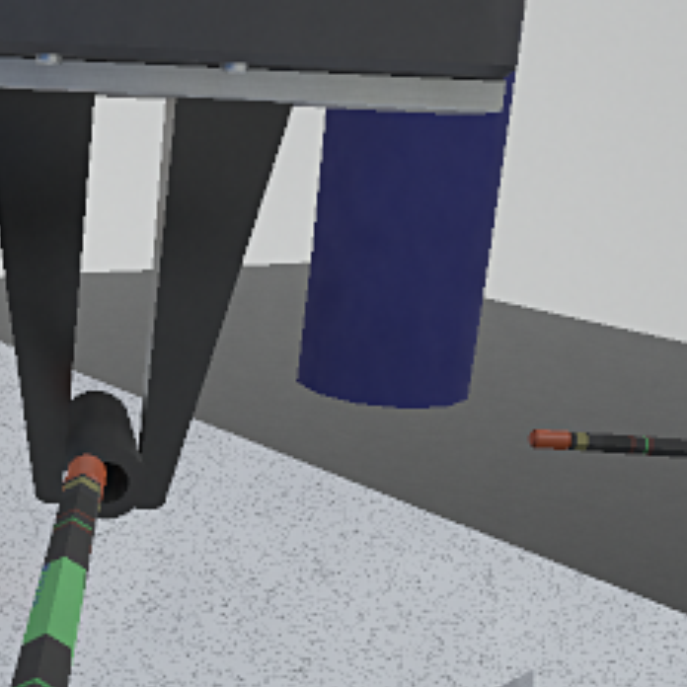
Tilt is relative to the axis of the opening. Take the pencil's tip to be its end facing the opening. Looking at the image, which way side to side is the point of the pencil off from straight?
Right

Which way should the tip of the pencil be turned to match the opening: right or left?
Left

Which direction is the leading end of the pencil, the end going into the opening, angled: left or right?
right

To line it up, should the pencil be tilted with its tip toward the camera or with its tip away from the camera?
Tilt it 5° with its tip toward the camera.

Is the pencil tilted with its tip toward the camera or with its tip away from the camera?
It's tilted 5° with its tip away from the camera.

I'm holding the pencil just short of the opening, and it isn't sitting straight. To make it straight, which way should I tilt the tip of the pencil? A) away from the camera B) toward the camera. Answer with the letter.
B

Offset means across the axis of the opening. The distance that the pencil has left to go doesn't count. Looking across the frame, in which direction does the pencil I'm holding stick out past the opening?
To the left.

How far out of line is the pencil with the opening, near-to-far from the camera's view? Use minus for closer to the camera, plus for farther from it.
-4.9 mm

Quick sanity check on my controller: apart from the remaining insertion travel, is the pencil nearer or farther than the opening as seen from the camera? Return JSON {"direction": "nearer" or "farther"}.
{"direction": "nearer"}
